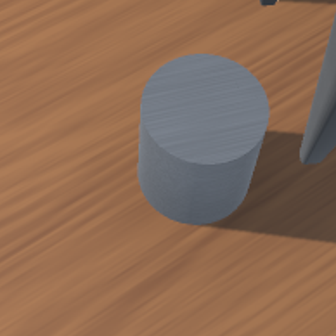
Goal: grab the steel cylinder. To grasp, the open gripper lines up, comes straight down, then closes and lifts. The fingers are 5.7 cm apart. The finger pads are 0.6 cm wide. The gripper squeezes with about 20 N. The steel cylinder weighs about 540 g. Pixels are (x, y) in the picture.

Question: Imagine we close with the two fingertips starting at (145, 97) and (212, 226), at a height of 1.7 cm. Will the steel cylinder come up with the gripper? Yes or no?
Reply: Yes
